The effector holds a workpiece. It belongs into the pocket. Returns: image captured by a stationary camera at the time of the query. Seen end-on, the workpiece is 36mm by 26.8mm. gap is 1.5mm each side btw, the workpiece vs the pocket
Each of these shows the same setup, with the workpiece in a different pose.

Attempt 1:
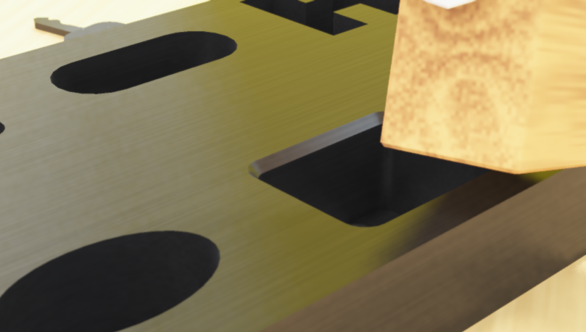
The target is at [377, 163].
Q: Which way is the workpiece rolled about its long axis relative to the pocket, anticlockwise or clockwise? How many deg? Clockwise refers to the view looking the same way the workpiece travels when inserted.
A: 9° anticlockwise
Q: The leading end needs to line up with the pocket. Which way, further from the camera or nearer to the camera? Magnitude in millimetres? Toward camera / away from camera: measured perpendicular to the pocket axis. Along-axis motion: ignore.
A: 10.0 mm further
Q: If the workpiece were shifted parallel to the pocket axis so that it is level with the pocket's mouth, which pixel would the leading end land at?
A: [487, 195]
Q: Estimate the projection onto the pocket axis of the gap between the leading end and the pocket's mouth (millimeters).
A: 8.1

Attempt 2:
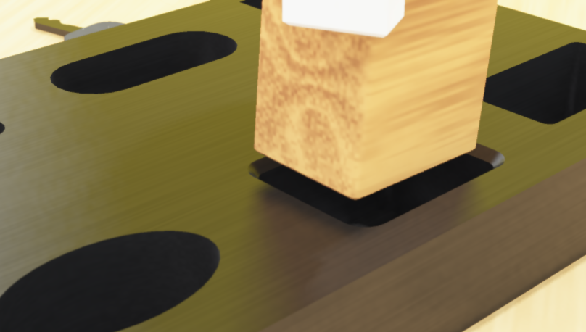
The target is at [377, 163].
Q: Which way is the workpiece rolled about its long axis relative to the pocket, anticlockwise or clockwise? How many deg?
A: 2° anticlockwise
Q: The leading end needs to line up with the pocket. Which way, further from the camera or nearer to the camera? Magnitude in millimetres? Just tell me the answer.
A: 0.5 mm further
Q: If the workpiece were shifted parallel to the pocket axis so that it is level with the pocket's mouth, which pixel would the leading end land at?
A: [365, 163]
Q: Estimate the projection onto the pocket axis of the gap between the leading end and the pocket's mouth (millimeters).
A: 2.9
